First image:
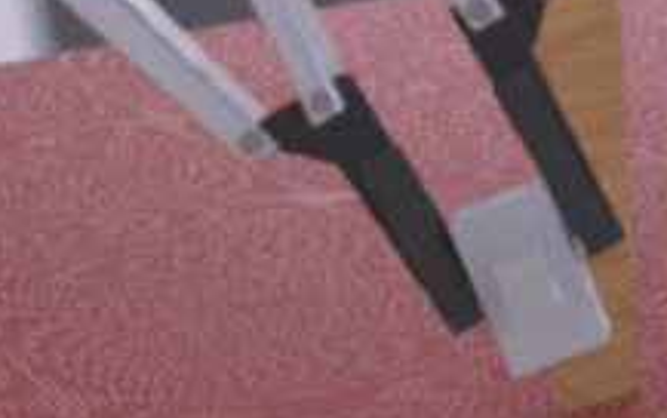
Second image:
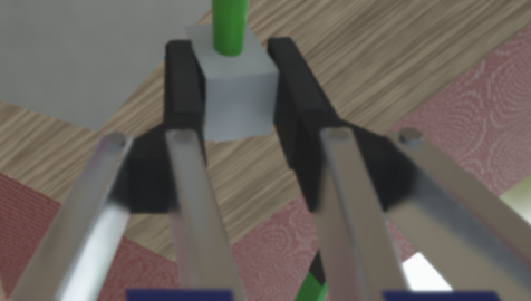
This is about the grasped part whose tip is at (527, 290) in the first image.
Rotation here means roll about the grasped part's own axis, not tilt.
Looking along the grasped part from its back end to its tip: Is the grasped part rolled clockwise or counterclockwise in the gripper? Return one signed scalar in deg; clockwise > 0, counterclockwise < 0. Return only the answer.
-8

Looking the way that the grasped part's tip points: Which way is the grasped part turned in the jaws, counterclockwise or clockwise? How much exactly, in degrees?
8° counterclockwise

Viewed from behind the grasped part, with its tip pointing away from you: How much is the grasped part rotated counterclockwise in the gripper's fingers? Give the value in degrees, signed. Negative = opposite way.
8

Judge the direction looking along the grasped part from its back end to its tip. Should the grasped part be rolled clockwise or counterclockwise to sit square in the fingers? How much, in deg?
8° clockwise
